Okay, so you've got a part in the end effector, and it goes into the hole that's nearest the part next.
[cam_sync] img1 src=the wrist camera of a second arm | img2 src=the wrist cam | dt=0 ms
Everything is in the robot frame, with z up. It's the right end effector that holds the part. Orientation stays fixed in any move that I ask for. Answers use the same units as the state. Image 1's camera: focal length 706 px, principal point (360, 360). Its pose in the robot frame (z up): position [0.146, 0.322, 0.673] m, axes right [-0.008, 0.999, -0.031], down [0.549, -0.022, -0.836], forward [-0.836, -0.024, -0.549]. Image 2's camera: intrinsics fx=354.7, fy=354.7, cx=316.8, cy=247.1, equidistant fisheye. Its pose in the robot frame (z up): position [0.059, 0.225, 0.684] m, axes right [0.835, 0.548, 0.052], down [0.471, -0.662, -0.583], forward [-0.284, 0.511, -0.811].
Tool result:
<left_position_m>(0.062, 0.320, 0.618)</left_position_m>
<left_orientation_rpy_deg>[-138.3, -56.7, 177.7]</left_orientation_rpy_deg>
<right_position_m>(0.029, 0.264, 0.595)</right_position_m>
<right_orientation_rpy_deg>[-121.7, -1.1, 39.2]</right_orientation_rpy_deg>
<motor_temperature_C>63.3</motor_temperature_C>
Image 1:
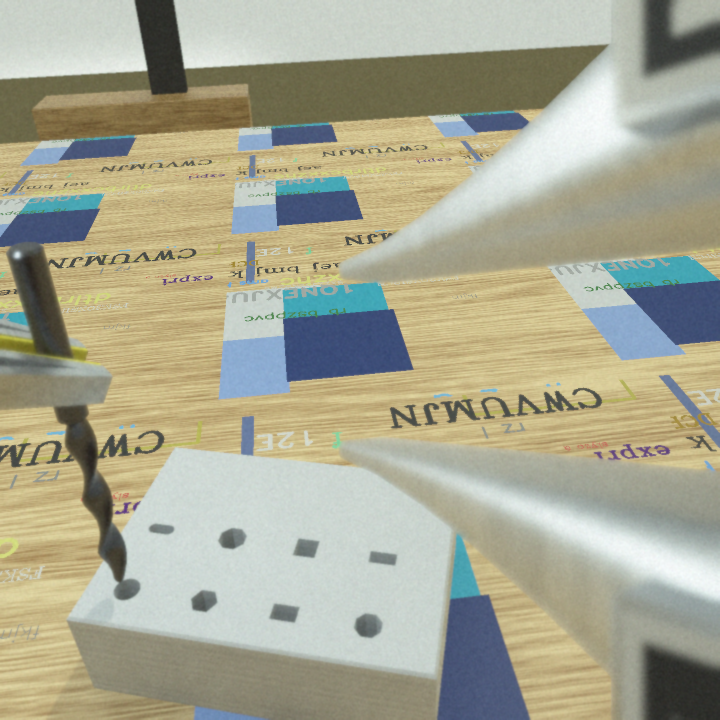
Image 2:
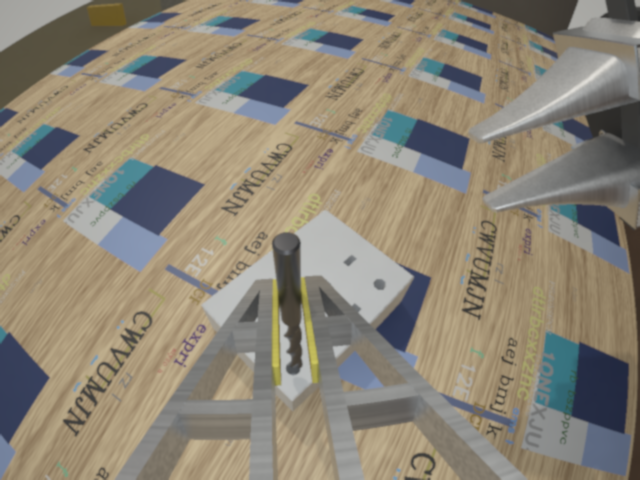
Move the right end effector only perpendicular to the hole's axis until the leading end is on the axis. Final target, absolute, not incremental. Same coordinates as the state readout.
(0.028, 0.264, 0.595)

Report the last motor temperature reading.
63.3 C

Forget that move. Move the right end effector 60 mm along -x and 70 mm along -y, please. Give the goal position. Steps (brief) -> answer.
Now at (0.029, 0.264, 0.595)
Move by (-0.060, -0.070, 0.000)
x: 0.029 - 0.060 = -0.031
y: 0.264 - 0.070 = 0.194
z: 0.595 + 0.000 = 0.595
=> (-0.031, 0.194, 0.595)
